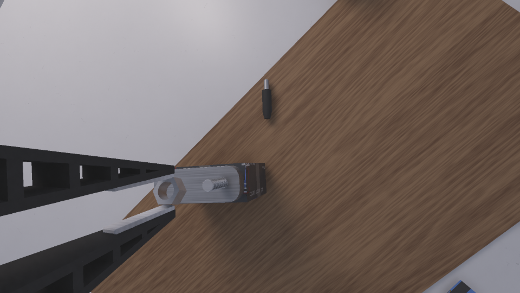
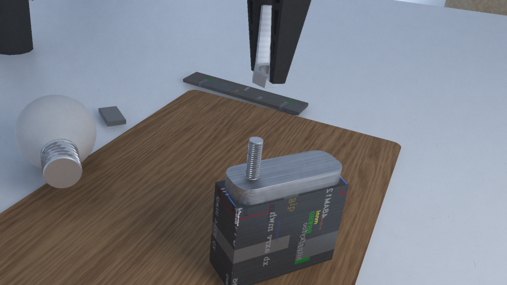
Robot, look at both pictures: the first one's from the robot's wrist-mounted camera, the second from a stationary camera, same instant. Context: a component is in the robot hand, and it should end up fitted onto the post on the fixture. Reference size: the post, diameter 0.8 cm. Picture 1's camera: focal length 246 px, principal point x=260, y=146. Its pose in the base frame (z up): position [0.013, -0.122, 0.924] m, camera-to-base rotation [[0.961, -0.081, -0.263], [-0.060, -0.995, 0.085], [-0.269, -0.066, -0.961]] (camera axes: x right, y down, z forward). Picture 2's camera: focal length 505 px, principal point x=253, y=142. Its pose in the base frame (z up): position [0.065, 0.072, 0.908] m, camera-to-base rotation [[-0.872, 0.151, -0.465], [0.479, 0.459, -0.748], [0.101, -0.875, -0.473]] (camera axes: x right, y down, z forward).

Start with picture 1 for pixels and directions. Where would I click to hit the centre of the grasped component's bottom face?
x=174, y=191
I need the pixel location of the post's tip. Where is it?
x=207, y=185
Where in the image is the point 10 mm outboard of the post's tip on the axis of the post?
x=199, y=187
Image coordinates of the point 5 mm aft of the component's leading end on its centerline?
x=168, y=190
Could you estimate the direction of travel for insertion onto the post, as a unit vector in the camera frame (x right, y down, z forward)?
[0.27, 0.07, 0.96]
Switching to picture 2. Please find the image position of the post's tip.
x=256, y=139
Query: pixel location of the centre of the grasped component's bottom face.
x=264, y=81
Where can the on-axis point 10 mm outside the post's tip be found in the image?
x=258, y=123
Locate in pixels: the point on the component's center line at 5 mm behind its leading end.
x=266, y=72
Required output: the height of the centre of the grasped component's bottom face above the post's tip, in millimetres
34 mm
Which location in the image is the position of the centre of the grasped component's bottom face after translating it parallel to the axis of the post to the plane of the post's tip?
x=257, y=139
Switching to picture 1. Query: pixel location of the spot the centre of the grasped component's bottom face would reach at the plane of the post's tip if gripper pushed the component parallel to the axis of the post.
x=206, y=185
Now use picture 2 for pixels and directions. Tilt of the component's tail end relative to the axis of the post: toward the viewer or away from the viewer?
toward
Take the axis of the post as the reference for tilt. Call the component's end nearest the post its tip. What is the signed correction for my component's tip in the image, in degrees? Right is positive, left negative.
4.8°
